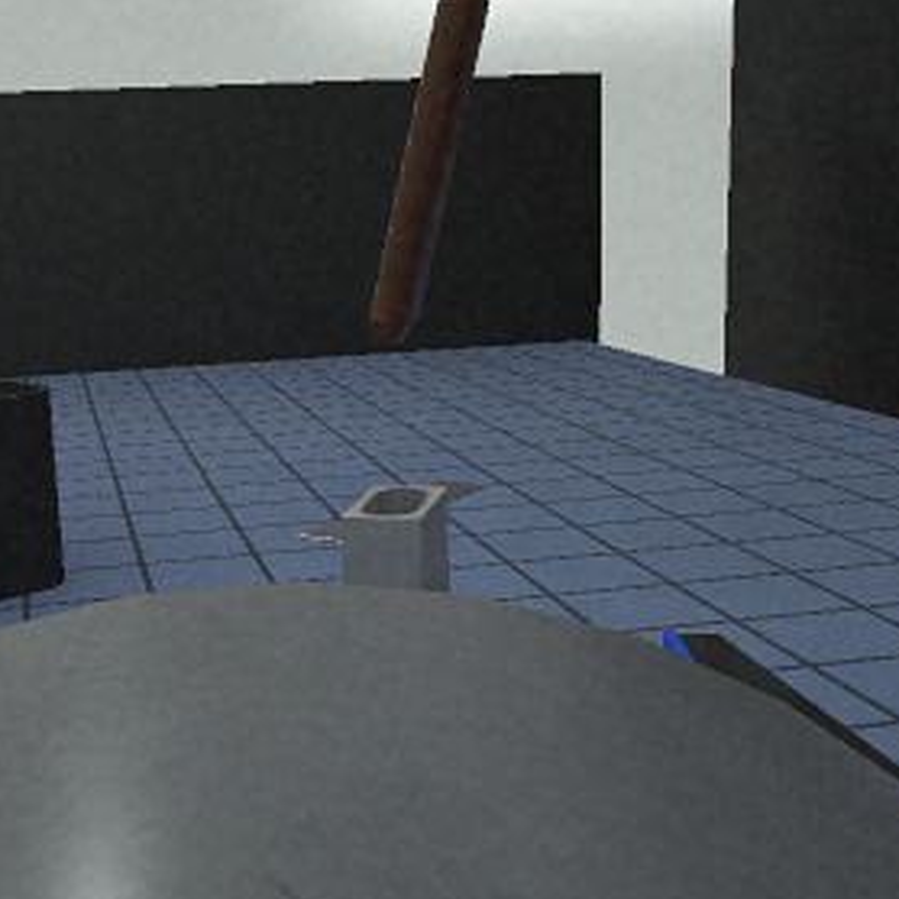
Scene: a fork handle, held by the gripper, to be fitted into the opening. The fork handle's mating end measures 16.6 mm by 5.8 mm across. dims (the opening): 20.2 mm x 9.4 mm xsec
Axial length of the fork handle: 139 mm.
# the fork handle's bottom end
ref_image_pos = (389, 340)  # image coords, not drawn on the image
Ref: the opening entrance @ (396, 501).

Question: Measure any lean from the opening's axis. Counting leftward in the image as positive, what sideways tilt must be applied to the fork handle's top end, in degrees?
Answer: 14°

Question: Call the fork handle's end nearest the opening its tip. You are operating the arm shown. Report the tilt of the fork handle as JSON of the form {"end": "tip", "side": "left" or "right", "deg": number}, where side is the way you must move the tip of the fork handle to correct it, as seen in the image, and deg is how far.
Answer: {"end": "tip", "side": "right", "deg": 14}

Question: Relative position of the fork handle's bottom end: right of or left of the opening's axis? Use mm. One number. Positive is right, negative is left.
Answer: -0.4

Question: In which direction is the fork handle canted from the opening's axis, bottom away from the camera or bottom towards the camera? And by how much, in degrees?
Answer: 5 degrees away

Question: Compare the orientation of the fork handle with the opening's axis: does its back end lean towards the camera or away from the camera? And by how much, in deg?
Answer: 5 degrees towards

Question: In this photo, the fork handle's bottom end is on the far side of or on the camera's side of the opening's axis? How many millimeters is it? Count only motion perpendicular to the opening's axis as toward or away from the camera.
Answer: Can't tell exactly from this view: probably between 3.0 mm to the camera's side and 7.0 mm to the far side. A closer look or another angle would help.

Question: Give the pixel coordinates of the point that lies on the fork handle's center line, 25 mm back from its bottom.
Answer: (424, 183)

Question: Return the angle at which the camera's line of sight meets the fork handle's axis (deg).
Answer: 79

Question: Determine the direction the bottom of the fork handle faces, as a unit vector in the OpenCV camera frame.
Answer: [-0.19, 0.93, 0.31]

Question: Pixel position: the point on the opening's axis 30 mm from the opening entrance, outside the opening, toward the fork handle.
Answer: (391, 317)

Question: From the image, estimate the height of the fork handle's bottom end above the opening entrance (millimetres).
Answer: 26.4

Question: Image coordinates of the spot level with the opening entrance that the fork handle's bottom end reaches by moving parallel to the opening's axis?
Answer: (393, 501)

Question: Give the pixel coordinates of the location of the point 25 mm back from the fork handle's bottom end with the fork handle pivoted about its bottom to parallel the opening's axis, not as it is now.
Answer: (385, 180)
